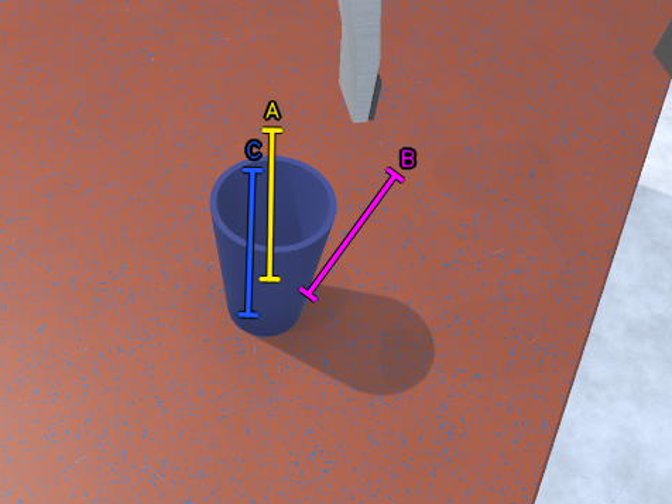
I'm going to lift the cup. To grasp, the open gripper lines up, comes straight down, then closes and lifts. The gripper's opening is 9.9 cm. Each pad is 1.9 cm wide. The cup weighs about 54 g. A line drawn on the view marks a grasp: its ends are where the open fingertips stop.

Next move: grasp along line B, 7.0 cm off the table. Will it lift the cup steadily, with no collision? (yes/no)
no
